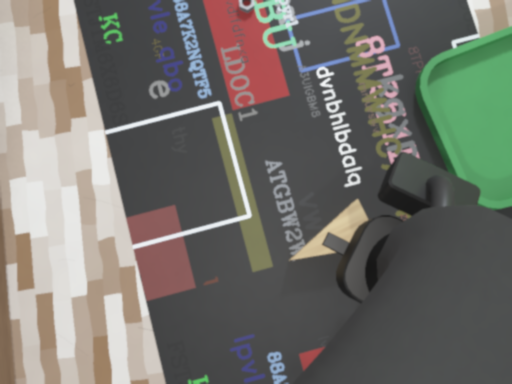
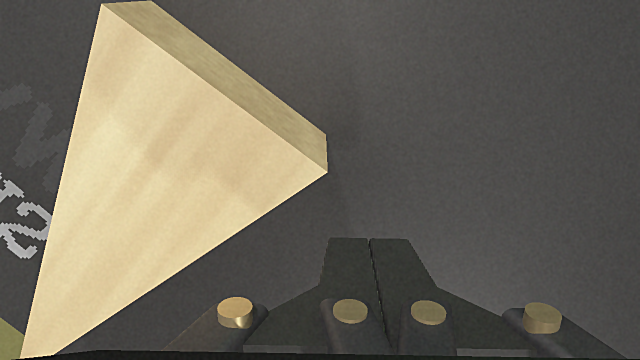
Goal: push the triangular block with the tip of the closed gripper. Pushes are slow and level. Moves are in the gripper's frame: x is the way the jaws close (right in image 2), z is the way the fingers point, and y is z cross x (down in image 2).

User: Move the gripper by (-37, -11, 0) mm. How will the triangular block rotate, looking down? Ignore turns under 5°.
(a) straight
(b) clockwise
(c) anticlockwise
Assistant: a

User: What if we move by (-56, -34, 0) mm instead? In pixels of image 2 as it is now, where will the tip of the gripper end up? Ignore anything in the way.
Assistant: (32, 73)

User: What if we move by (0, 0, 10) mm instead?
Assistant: (362, 239)

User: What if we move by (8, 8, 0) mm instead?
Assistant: (408, 301)

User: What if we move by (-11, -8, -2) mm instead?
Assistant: (308, 230)

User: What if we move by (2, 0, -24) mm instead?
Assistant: (397, 351)

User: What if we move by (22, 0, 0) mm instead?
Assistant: (484, 266)
